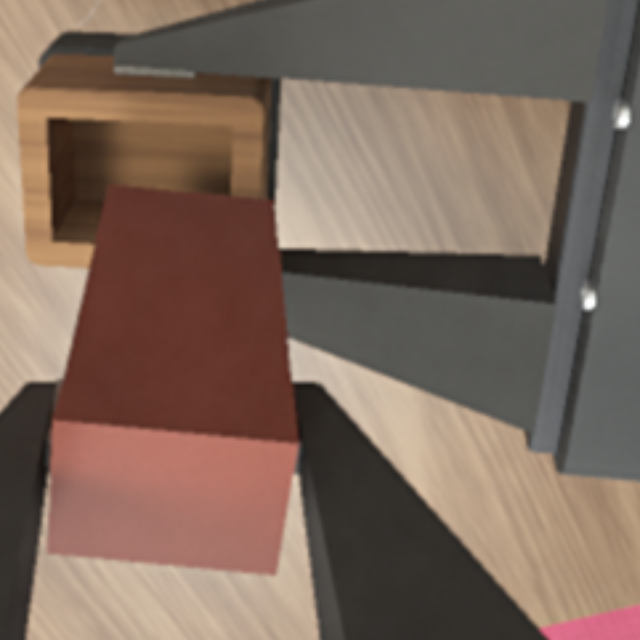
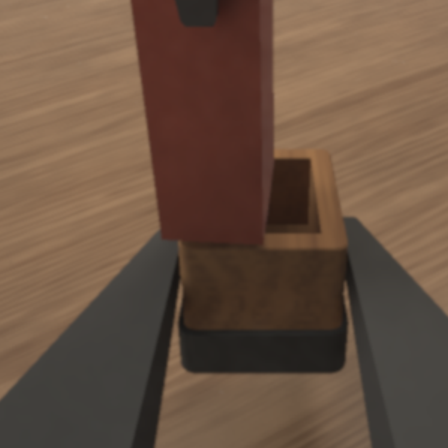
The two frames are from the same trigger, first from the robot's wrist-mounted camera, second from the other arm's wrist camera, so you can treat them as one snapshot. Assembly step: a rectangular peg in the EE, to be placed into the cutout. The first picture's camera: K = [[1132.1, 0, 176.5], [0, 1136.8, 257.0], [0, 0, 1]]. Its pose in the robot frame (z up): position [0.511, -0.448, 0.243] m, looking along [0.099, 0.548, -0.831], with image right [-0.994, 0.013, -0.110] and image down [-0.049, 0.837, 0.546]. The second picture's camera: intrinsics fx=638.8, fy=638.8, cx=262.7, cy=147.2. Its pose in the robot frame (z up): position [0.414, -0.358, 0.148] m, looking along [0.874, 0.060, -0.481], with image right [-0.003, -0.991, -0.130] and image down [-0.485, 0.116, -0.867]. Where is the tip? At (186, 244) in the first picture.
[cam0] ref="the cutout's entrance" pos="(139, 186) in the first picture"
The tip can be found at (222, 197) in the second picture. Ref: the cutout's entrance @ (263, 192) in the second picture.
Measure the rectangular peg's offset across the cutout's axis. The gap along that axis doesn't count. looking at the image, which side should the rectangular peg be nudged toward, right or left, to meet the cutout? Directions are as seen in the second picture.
right

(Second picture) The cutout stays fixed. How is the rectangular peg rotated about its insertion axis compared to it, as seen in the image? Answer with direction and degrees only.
clockwise 5 degrees

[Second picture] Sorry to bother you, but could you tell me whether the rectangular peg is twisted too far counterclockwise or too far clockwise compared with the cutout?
Clockwise

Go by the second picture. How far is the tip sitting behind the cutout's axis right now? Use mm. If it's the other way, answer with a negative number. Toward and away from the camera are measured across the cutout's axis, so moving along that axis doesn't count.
-9

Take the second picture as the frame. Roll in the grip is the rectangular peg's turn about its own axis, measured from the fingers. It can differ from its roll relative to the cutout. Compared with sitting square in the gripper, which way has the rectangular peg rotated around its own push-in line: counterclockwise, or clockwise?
It has rotated clockwise, by 5 degrees.

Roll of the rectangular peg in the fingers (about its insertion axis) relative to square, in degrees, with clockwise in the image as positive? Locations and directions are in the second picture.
5°

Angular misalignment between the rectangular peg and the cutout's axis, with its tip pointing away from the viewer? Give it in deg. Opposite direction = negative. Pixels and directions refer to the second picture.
6

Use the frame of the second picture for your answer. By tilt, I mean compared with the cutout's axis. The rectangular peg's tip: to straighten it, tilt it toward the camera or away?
Toward, by 6°.
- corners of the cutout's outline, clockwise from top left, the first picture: (45, 116), (233, 126), (229, 253), (51, 242)
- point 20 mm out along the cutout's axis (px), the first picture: (118, 232)
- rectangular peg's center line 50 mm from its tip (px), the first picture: (175, 400)
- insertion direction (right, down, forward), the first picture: [0.14, -0.43, 0.89]
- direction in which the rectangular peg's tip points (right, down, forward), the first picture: [0.04, -0.45, 0.89]
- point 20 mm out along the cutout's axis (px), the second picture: (263, 113)
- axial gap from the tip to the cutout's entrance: 4 mm
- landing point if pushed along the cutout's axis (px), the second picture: (223, 213)
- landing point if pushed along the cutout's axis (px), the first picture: (189, 234)

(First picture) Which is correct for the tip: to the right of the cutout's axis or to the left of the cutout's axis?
right
